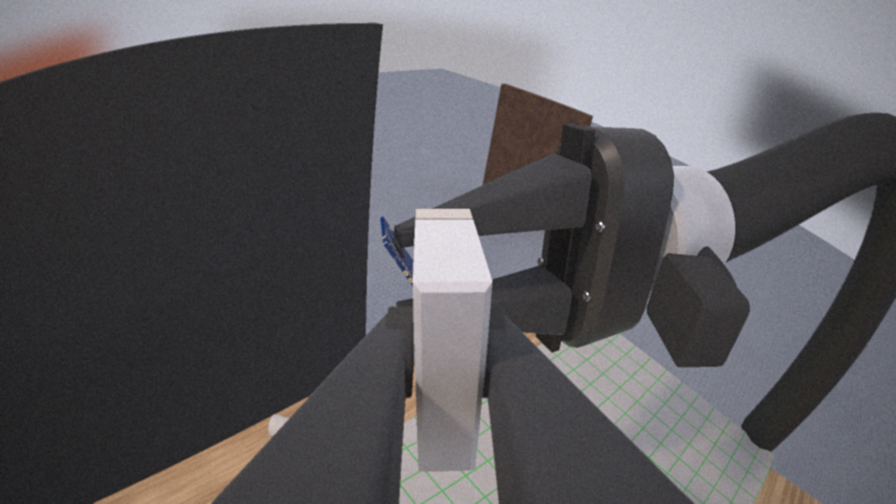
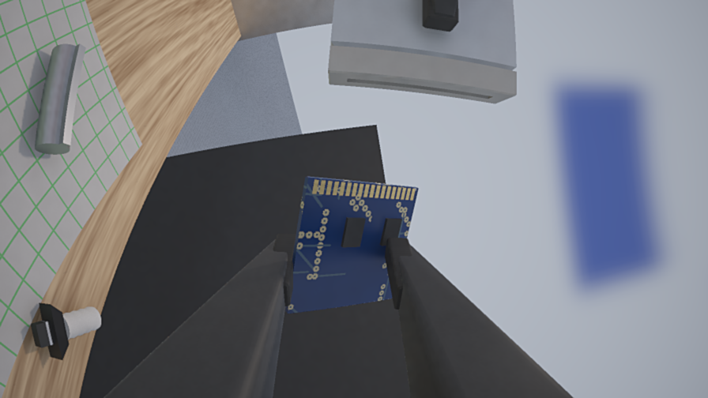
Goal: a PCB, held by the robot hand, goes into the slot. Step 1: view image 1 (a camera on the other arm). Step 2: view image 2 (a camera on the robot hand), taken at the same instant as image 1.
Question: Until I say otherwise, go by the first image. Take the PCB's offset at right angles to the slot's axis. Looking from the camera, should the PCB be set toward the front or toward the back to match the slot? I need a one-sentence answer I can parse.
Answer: It should be set toward the front.
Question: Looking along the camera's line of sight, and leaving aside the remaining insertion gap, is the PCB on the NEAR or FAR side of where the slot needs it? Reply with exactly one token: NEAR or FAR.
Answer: FAR
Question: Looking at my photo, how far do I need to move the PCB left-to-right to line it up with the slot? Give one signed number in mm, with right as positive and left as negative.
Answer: +7.4 mm
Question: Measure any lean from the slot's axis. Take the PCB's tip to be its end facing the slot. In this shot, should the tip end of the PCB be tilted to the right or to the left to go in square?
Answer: It should be tilted to the left.
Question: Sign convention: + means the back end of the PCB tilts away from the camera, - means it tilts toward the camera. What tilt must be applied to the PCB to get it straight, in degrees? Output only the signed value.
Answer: -7
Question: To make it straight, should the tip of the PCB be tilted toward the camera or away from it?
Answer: The tip should be tilted 7° away from the camera.
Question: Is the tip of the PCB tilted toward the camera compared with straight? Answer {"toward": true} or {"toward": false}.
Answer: {"toward": true}
